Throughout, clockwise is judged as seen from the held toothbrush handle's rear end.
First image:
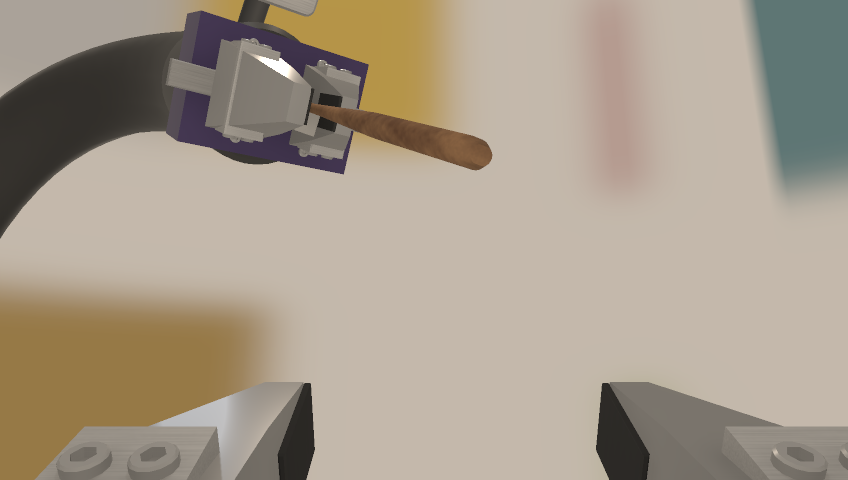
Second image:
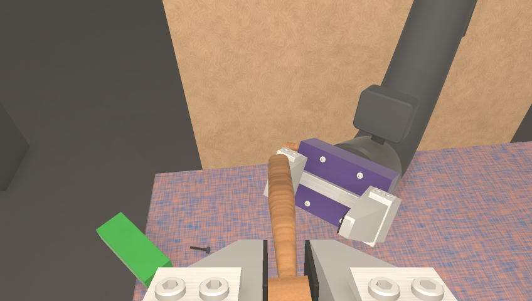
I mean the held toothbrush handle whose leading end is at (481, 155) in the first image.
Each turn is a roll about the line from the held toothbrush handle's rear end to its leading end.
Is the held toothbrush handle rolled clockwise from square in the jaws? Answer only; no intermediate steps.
no
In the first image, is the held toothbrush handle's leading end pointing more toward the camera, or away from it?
toward
